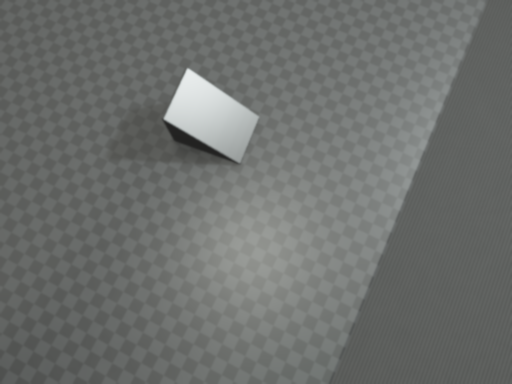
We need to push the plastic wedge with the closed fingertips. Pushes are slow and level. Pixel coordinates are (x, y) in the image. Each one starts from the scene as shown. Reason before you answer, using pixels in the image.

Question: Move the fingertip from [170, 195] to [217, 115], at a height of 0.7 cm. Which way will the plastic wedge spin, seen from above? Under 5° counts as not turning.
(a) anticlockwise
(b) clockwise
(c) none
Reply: Center of mass: [204, 118]
Looking along the push, its line passes 0.5 cm right of the center of mass.
Pushing on the right turns it counterclockwise.
Answer: a

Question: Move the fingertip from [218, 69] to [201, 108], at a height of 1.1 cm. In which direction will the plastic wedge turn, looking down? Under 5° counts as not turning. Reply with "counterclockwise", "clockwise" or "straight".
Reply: Center of mass: [204, 118]
Looking along the push, its line passes 0.8 cm right of the center of mass.
Pushing on the right turns it counterclockwise.
Answer: counterclockwise

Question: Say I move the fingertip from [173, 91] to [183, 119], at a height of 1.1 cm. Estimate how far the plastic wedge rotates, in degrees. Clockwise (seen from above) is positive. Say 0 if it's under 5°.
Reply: Center of mass: [204, 118]
Looking along the push, its line passes 1.7 cm right of the center of mass.
Pushing on the right turns it counterclockwise.
Answer: -20

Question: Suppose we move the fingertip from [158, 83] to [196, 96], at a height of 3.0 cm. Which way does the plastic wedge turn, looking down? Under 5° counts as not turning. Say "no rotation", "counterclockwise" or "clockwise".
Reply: Center of mass: [204, 118]
Looking along the push, its line passes 0.9 cm left of the center of mass.
Pushing on the left turns it clockwise.
Answer: clockwise

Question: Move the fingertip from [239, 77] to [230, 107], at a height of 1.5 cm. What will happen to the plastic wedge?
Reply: Center of mass: [204, 118]
Looking along the push, its line passes 1.7 cm left of the center of mass.
Pushing on the left turns it clockwise.
Answer: It slides, and turns clockwise by about 15° (seen from above).
